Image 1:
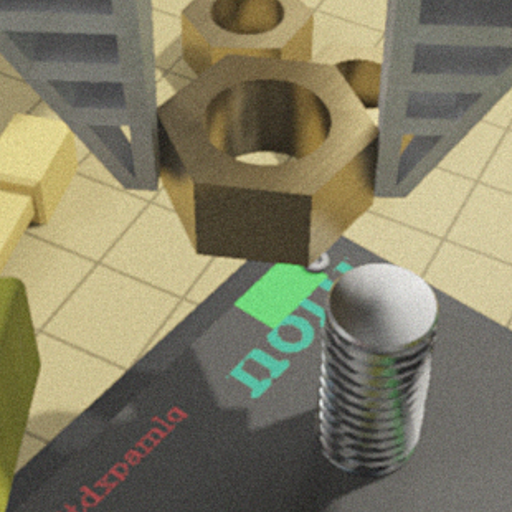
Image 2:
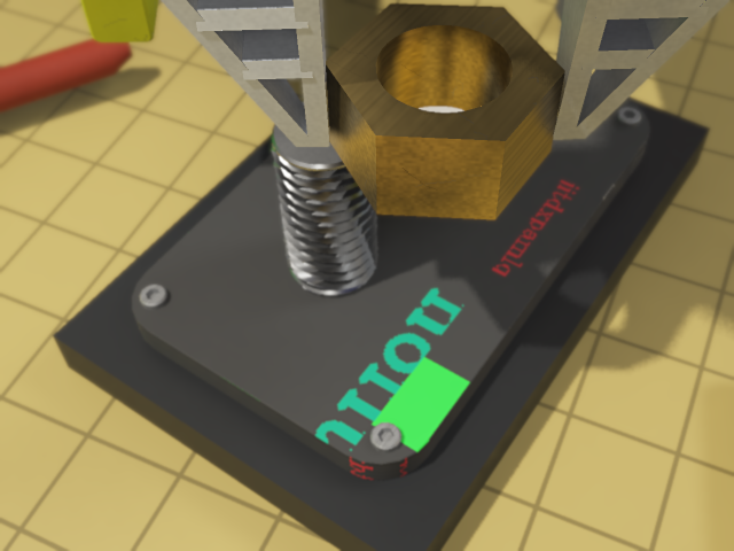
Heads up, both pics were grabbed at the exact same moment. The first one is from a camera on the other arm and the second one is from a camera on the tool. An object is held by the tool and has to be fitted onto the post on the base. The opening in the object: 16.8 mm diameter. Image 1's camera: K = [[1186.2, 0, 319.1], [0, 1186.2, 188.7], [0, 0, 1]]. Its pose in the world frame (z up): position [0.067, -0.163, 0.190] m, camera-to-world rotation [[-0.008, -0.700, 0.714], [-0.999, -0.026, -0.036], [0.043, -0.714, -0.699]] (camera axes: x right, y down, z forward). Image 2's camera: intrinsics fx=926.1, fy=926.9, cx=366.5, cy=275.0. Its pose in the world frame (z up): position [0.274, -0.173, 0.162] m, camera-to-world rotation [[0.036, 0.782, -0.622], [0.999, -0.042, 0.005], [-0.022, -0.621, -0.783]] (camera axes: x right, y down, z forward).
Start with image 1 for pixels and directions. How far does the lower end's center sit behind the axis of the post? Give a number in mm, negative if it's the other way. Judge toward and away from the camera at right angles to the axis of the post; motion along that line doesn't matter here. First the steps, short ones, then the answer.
Image 1: lower end at (266, 194), post at (382, 303)
Image 2: lower end at (439, 148), post at (322, 130)
Let g be the gap along the axis, d the offset away from image 1's camera, and s the offset to the right in image 1
s ≈ -16.8 mm
In image 1 it looks 12.9 mm out along the axis: 0.65 g + 0.76 d + 0.06 s = 12.9
In image 2 it looks -3.5 mm out along the axis: 0.74 g - 0.67 d + 0.07 s = -3.5
Solving: g = 7.6 mm, d = 11.8 mm
Final answer: 11.8
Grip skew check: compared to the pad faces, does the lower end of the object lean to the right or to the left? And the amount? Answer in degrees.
0°
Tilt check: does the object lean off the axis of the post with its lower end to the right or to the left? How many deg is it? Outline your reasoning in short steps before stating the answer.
Lower end at (266, 194)
10 mm back along its center line: (267, 140)
If it were straight, that would be at (267, 140)
The difference has a component of 0.2 px to the left
At about 7.56 px/mm, that's 0.2 / 7.56 = 0.0 mm
Its rear end leans asin(0.0 / 10) = 0° that way
Final answer: 0°
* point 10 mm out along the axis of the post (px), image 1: (388, 254)
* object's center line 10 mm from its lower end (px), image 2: (442, 89)
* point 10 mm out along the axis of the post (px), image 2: (318, 77)
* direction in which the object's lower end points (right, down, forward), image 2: [0.02, 0.63, 0.78]
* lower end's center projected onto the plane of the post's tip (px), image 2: (437, 187)
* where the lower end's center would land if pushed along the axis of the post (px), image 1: (265, 232)
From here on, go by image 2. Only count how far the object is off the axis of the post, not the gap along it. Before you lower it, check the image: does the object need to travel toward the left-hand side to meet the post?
Yes
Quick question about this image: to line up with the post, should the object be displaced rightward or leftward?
It should be displaced leftward.
